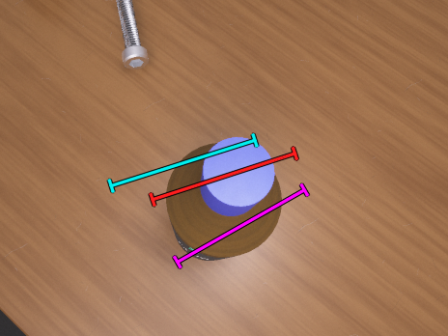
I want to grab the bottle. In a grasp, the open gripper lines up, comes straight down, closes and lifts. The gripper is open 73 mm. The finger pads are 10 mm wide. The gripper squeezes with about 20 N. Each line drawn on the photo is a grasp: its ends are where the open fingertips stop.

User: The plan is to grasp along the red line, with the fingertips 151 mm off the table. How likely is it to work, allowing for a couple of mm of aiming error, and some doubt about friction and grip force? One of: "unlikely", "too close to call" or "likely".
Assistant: likely
